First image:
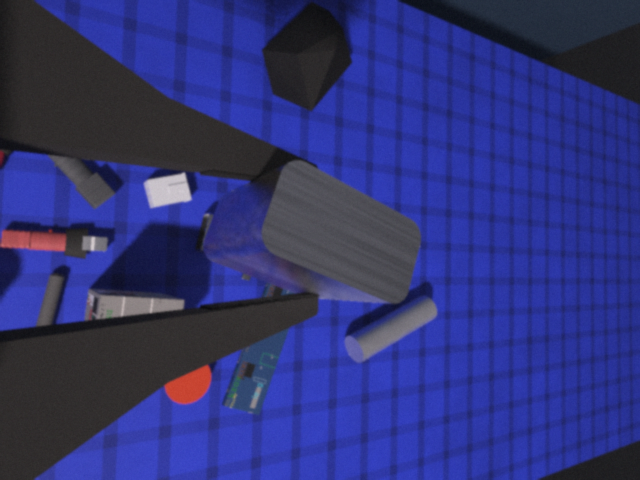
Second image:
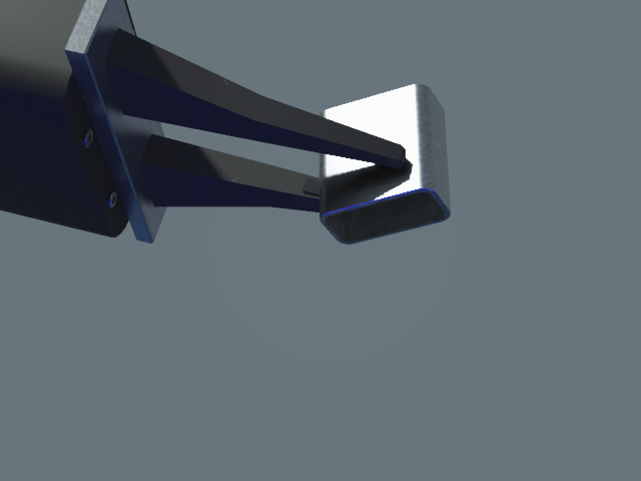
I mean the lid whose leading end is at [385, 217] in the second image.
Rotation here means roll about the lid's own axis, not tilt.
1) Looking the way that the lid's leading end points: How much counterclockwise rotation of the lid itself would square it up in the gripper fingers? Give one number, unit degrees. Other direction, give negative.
22.0
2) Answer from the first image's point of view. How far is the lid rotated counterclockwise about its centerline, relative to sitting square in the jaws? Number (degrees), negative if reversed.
-22.0
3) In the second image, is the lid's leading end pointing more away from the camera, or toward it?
toward
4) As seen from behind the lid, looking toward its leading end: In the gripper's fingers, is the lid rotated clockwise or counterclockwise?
clockwise
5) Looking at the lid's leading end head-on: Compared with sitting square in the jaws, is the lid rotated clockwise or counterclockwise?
counterclockwise
